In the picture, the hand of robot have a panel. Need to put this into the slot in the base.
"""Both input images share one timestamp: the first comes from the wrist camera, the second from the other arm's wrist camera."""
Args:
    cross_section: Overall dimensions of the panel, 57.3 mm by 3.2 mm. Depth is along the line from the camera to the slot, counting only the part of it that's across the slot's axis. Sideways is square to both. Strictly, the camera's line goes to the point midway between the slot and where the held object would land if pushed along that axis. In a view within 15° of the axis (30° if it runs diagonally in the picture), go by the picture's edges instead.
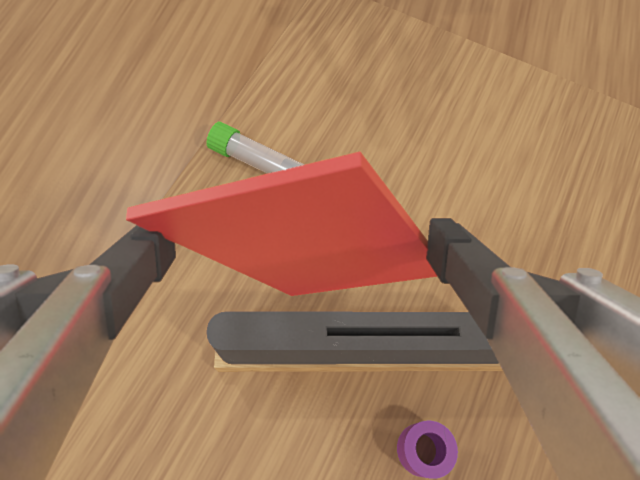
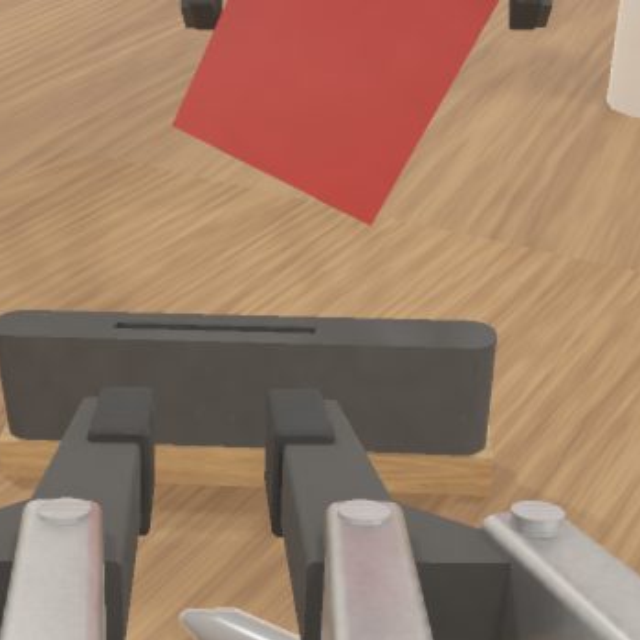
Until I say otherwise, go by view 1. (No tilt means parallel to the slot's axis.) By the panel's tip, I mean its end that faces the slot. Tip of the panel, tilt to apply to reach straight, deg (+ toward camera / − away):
17.6°

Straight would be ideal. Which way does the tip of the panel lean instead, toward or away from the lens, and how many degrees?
Away from the lens, 17.6°

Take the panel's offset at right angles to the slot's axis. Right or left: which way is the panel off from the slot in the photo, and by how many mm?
Left, 18.9 mm

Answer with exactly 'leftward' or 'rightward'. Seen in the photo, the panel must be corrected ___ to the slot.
rightward

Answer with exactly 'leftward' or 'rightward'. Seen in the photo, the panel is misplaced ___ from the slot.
leftward

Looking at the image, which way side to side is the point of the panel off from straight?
Right

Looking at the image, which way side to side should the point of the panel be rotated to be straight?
Left
